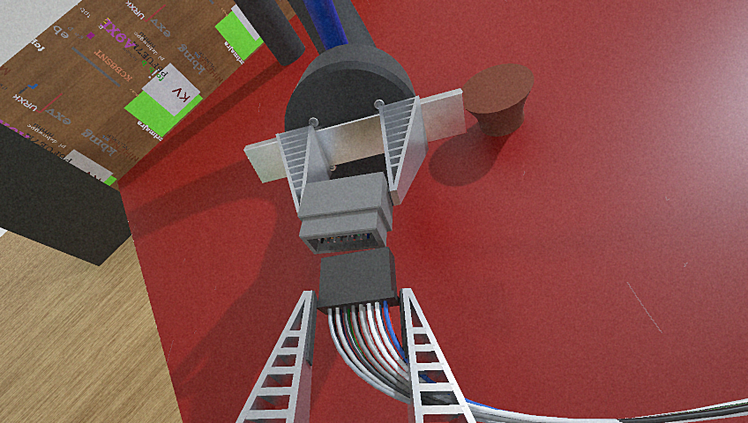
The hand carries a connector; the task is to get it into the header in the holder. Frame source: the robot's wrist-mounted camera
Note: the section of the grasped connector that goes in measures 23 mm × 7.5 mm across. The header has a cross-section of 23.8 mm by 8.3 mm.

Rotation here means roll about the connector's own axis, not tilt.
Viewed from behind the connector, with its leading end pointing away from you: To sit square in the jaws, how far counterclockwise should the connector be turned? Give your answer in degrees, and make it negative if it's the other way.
-17

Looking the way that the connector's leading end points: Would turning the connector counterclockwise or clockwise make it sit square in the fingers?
Clockwise

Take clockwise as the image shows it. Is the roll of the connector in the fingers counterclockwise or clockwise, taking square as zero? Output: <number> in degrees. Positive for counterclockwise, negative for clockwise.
17
